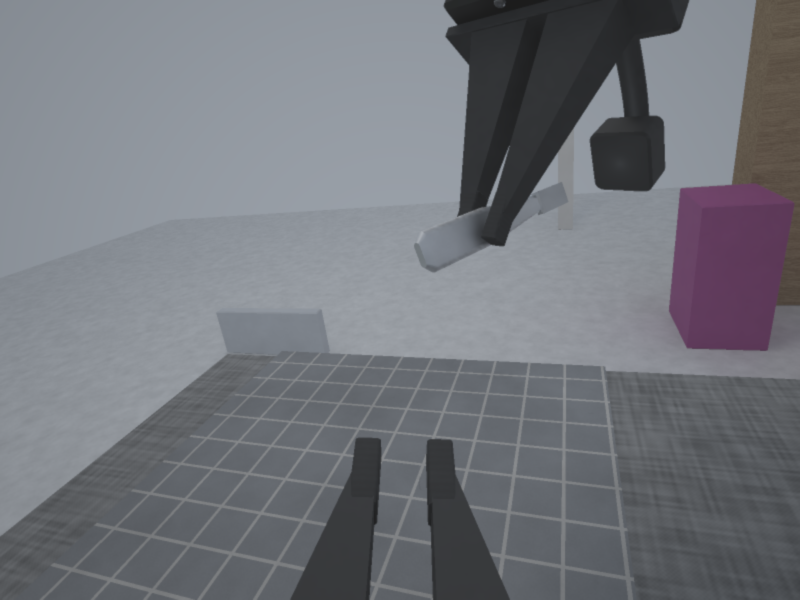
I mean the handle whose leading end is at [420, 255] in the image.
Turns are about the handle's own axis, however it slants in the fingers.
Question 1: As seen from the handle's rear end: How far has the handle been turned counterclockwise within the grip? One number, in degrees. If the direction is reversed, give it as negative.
-19
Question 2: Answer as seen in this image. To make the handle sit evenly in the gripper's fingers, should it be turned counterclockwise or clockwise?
Clockwise
